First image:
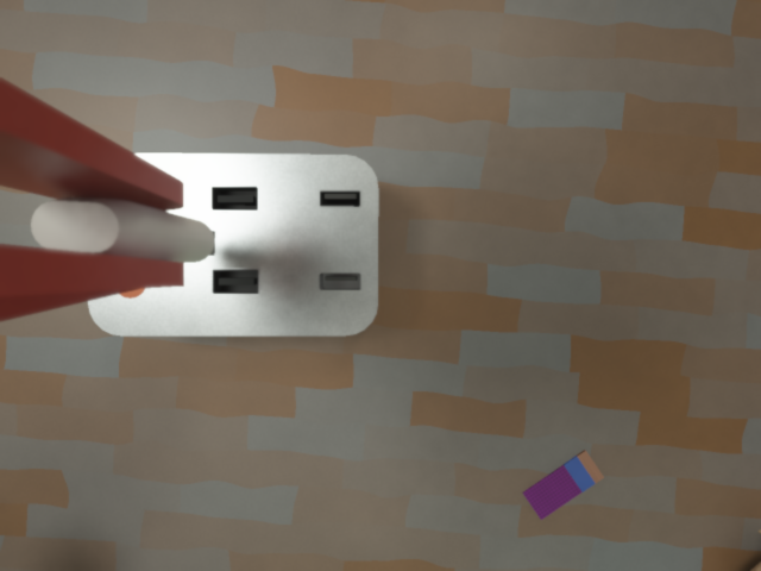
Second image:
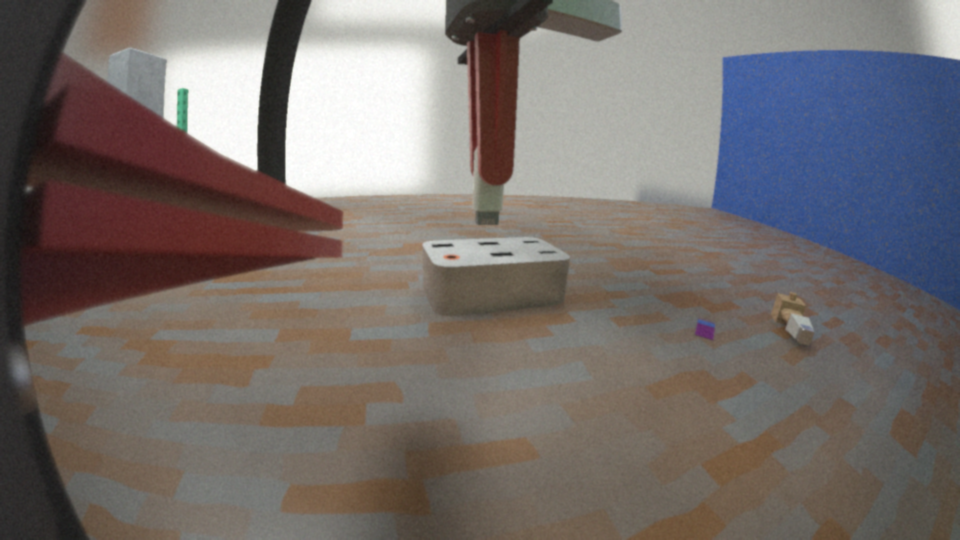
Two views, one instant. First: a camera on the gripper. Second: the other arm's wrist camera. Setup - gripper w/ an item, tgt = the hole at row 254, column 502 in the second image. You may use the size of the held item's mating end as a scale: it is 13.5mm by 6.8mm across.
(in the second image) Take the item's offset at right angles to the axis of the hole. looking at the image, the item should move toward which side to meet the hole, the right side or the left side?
the right side

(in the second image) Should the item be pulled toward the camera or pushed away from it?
pulled
